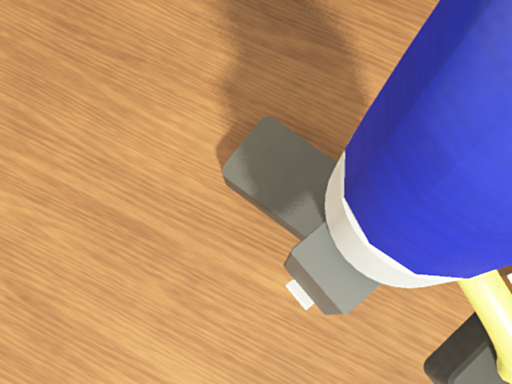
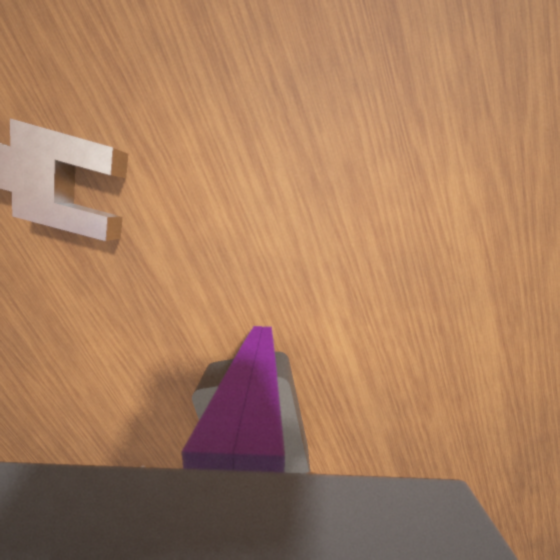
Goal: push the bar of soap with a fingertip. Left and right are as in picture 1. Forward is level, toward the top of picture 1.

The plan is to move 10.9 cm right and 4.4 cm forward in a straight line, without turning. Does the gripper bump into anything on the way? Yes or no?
No
